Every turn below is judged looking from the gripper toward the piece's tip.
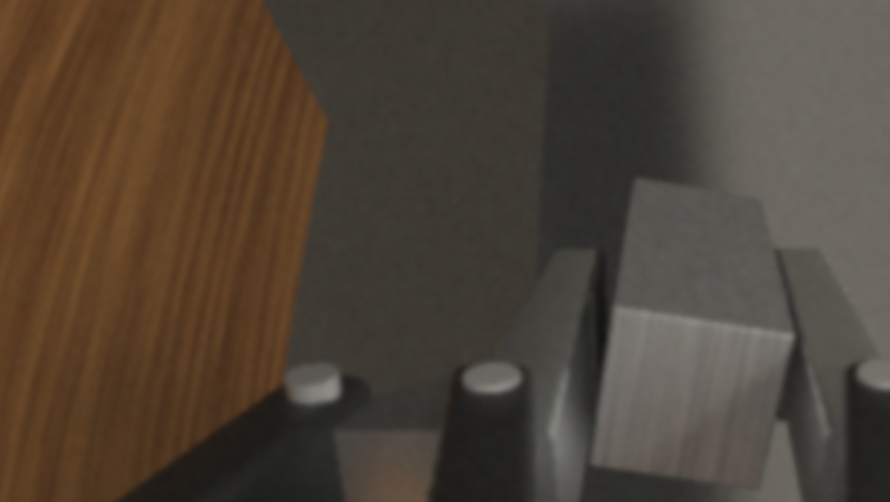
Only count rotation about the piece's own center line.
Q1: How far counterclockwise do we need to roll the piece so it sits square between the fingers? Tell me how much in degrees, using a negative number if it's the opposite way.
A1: 10
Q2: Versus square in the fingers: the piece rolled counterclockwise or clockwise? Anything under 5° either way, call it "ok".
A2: clockwise
